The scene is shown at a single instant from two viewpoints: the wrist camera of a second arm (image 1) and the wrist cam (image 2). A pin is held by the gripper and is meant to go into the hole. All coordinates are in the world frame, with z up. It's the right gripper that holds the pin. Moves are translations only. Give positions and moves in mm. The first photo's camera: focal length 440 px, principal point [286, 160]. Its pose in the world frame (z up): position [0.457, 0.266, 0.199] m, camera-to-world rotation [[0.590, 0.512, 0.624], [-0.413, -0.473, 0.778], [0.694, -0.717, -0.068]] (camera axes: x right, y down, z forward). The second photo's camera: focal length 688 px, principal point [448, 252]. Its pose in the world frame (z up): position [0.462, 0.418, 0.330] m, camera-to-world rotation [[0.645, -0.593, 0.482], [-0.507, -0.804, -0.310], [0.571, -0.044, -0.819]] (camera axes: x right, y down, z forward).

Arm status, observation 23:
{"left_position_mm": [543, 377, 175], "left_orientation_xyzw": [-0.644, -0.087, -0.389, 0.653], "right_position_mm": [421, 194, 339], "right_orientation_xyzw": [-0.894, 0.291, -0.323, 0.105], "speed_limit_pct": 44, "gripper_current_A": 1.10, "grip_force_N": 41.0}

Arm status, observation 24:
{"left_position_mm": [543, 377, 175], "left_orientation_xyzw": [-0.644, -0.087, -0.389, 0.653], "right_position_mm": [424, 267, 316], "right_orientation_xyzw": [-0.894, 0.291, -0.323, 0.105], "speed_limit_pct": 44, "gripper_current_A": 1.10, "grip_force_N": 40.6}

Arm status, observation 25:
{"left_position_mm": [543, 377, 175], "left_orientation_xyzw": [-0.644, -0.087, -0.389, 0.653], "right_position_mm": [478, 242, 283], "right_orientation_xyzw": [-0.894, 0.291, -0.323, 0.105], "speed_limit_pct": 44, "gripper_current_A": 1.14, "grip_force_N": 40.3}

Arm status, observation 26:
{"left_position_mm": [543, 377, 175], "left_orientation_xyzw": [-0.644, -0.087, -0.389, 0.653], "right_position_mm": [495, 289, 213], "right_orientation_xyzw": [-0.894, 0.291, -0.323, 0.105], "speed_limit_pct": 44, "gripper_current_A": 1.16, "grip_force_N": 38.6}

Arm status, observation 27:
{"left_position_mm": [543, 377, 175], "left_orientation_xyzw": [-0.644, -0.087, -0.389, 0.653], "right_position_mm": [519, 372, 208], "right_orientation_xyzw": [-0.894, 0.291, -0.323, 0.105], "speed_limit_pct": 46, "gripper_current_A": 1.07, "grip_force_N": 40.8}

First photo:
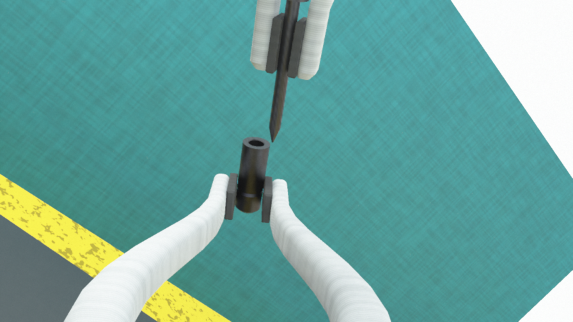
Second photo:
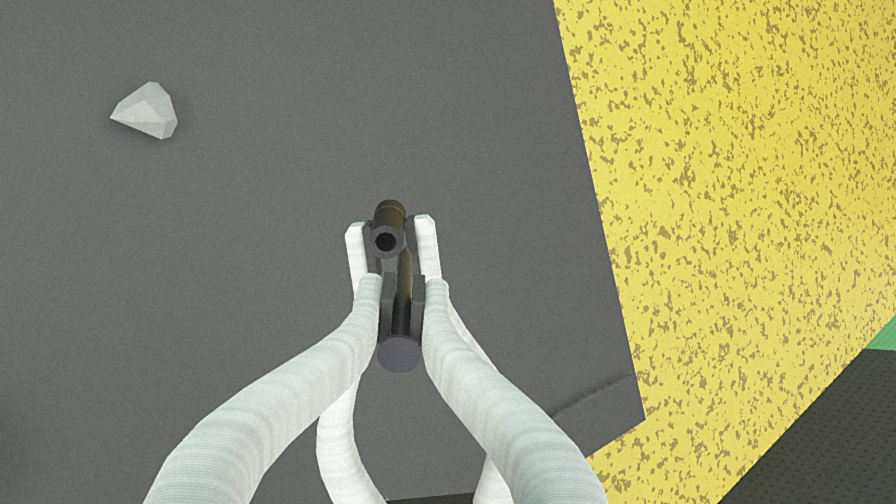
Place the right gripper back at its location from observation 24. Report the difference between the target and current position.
[-95, -105, 108]

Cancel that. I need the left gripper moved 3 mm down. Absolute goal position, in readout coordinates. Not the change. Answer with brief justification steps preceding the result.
Now at [543, 377, 175]
Move by [0, 0, -3]
x: 543 + 0 = 543
y: 377 + 0 = 377
z: 175 - 3 = 172
Answer: [543, 377, 172]

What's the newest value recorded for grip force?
40.8 N
